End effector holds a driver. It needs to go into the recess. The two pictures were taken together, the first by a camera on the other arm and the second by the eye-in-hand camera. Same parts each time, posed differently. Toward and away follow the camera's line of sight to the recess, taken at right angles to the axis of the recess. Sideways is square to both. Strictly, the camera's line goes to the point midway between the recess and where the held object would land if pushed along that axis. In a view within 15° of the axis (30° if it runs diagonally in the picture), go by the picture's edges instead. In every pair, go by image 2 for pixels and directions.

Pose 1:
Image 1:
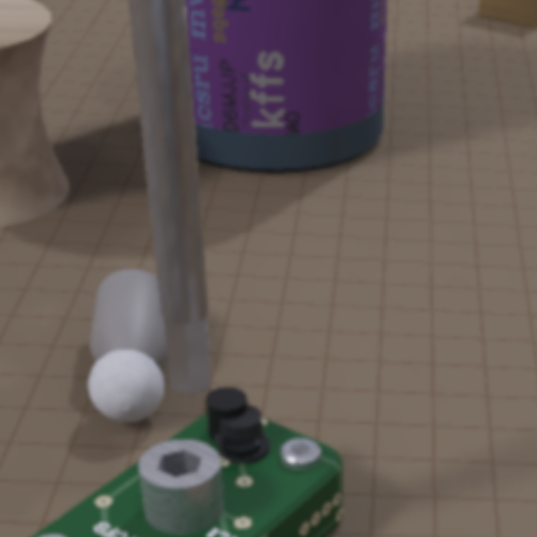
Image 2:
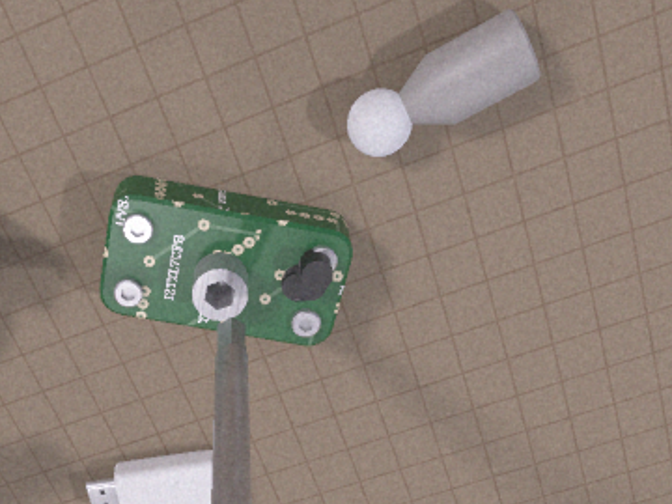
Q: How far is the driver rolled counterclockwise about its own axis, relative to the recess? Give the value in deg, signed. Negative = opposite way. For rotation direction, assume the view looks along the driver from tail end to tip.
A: +10
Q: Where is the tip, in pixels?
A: (231, 330)

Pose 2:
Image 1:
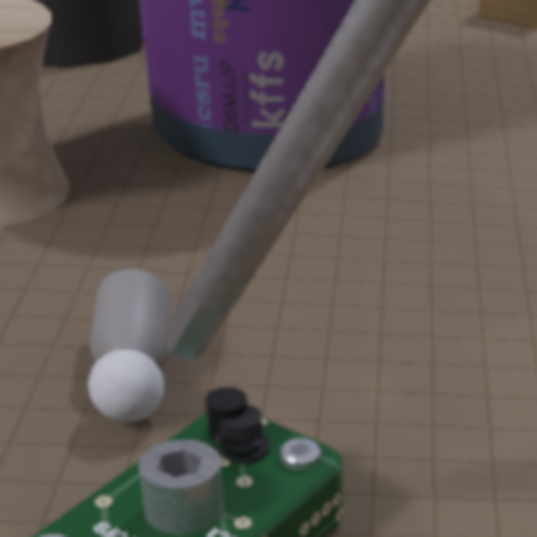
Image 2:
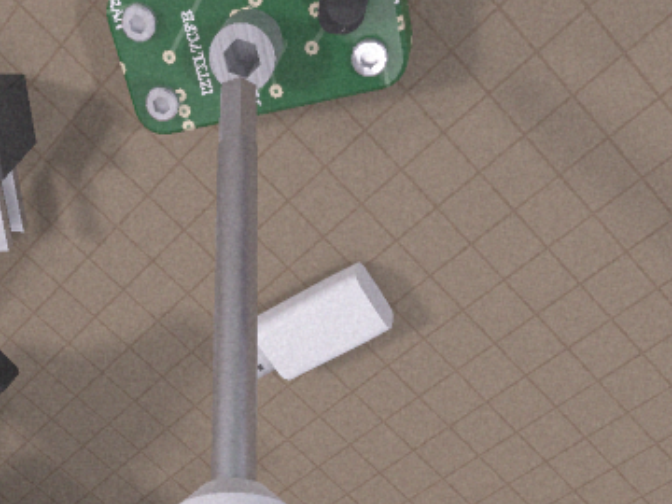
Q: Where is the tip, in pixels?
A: (238, 89)

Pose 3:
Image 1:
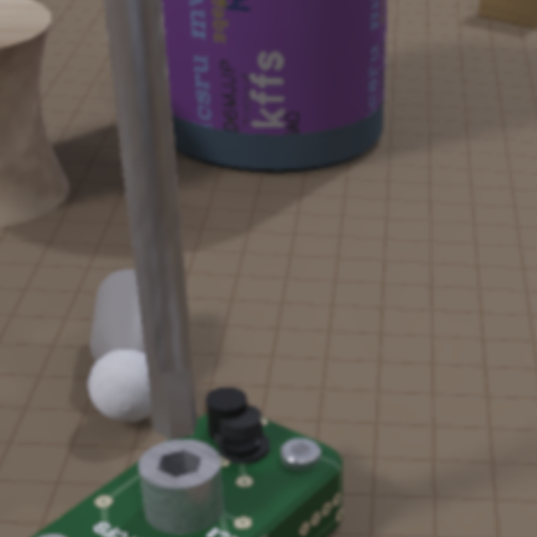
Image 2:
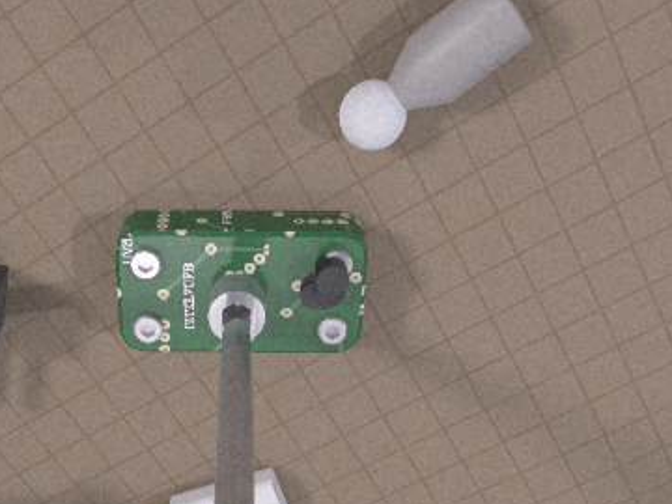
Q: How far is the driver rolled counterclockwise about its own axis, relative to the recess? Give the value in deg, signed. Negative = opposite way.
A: 0
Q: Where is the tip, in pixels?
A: (236, 331)

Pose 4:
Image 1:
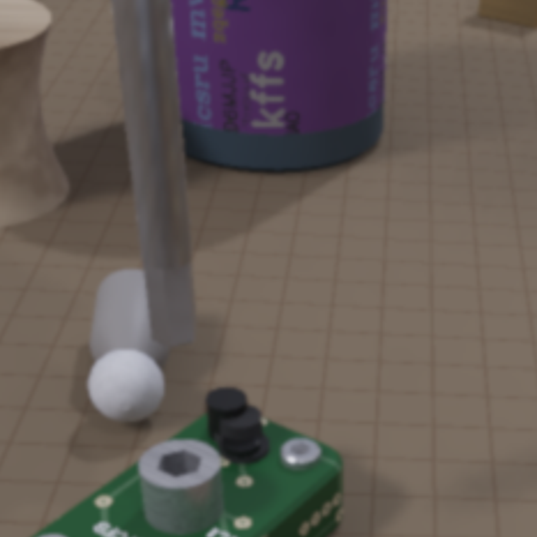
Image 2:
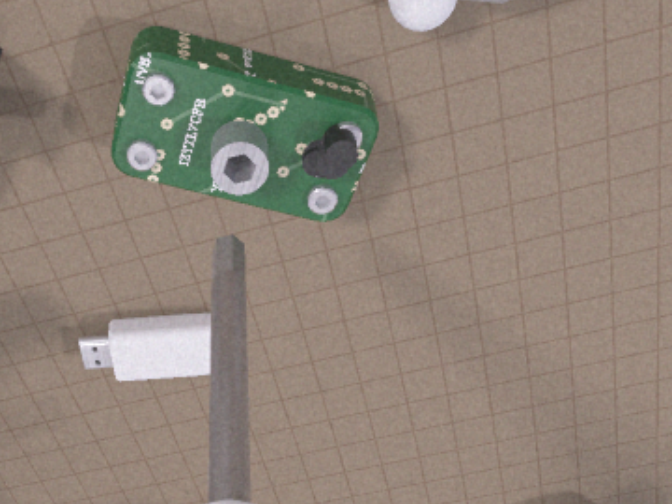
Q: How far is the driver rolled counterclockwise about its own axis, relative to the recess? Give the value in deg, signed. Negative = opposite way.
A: +2
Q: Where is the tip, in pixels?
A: (228, 247)
